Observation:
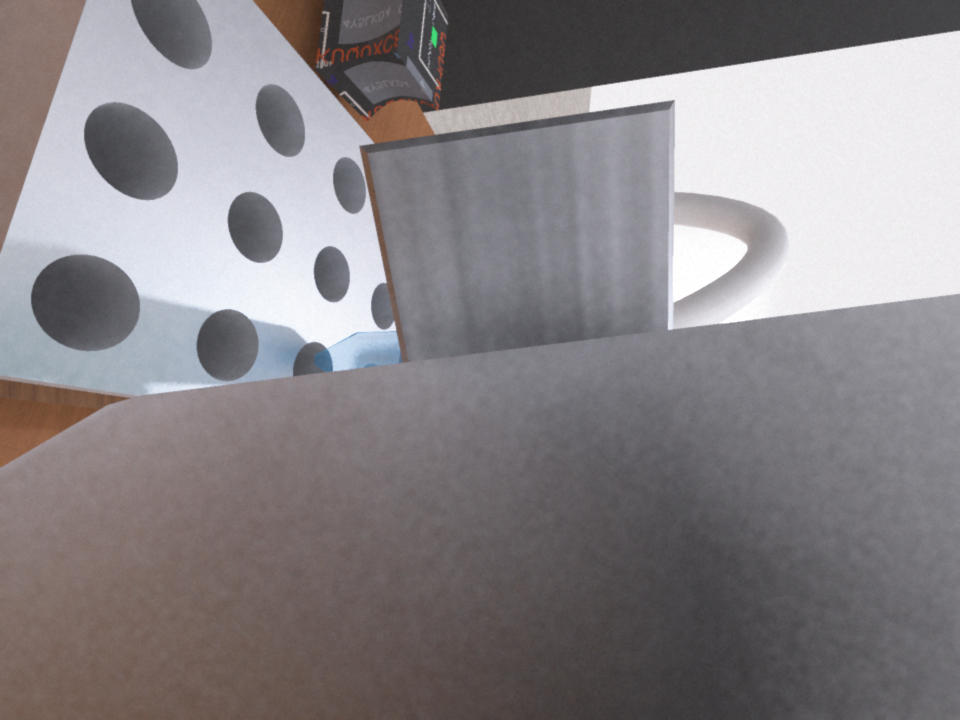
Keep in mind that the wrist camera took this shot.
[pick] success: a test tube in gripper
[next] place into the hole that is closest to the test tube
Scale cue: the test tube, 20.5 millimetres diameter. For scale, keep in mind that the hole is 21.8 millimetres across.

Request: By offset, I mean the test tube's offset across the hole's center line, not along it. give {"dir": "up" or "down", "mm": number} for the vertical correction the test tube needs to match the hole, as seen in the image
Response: {"dir": "down", "mm": 4.0}
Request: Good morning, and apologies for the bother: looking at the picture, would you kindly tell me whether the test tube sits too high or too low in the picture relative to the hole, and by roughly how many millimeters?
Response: Too high, by 4.0 mm
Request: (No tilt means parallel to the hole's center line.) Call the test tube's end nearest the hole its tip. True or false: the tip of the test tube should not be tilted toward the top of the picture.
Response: False
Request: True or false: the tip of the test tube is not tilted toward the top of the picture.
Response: True
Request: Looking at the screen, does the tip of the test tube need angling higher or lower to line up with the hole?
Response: Higher
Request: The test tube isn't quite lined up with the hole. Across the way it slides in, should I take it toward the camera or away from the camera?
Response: toward
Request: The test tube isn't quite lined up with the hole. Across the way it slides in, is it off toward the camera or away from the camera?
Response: away
